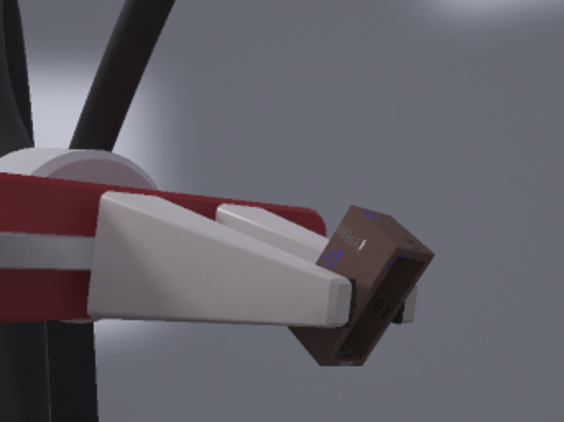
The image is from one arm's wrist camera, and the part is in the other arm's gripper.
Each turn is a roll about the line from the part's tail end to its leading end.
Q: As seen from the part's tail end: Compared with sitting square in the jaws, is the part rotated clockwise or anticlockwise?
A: Anticlockwise
